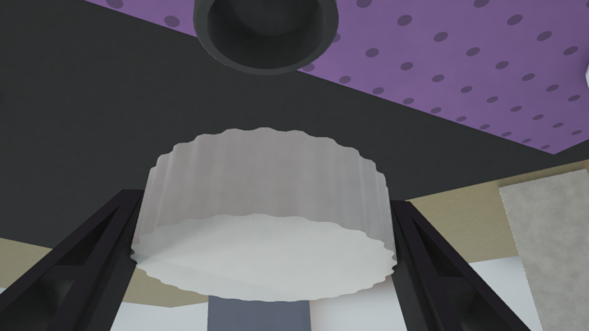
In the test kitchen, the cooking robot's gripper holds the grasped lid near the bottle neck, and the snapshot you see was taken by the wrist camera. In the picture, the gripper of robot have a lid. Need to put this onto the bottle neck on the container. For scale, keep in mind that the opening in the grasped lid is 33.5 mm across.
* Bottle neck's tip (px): x=266, y=29
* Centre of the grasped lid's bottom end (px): x=269, y=199
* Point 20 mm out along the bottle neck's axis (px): x=269, y=103
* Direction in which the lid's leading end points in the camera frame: [0.01, -0.84, 0.54]
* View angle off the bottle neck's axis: 44°
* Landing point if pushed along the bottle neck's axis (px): x=264, y=15

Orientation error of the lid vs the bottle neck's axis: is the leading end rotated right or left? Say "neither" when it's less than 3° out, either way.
Right

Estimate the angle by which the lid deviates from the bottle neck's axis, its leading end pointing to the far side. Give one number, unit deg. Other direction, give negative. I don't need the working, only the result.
6

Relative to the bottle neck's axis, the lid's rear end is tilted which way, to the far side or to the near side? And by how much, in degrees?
Near side, 6°

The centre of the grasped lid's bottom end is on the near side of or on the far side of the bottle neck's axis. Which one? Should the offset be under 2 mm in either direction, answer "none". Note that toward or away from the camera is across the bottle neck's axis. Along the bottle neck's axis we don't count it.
Near side
